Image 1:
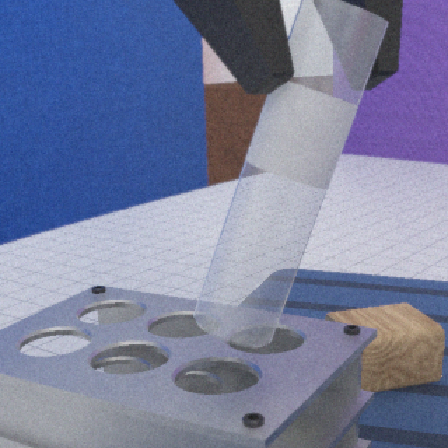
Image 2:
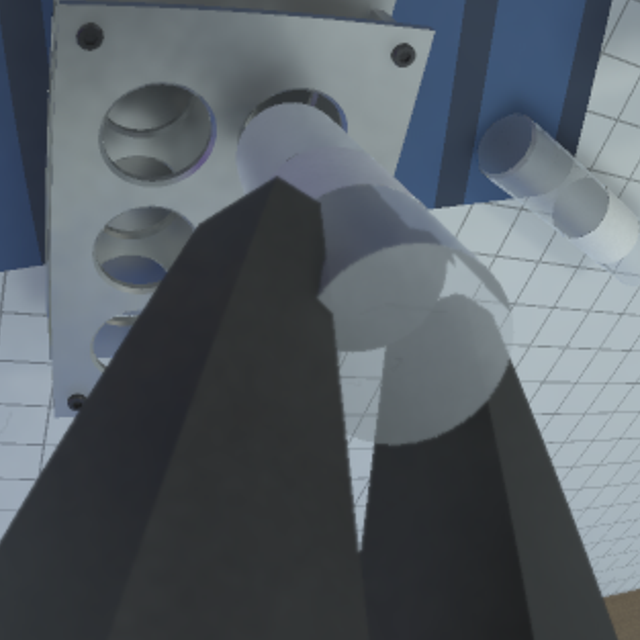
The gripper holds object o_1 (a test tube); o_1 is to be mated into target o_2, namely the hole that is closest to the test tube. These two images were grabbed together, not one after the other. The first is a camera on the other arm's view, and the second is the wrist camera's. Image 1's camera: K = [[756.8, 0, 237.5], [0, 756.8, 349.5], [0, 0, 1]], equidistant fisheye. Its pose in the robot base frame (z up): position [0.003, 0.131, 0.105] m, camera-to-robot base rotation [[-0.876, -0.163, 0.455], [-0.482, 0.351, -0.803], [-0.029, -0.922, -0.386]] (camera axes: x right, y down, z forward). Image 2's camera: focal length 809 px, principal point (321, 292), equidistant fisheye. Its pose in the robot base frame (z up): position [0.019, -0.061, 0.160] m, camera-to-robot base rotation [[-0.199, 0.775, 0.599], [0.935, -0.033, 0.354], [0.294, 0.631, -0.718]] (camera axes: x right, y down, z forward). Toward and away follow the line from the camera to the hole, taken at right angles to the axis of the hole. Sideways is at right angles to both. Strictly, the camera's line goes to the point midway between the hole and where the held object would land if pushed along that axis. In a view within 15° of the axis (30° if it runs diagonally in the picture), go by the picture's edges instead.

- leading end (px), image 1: (231, 330)
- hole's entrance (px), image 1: (216, 374)
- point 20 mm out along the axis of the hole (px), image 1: (213, 296)
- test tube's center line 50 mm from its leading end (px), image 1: (302, 130)
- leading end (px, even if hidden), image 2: (290, 156)
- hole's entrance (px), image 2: (293, 139)
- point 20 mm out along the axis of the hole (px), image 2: (324, 195)
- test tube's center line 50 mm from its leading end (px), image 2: (344, 243)
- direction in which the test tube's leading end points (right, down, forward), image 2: [-0.17, -0.37, 0.91]
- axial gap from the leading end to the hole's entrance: 10.5 mm
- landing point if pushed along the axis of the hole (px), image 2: (275, 128)
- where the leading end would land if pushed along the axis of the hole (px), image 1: (232, 370)

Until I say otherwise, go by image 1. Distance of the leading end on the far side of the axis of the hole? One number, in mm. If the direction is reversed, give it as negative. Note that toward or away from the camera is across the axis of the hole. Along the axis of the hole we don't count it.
+2.3

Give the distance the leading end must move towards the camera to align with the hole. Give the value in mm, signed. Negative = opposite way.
+2.3

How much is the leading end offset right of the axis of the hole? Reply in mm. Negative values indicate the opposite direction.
+3.9

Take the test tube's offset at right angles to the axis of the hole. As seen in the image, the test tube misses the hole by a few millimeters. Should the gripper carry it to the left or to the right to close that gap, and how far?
To the left, 3.9 mm
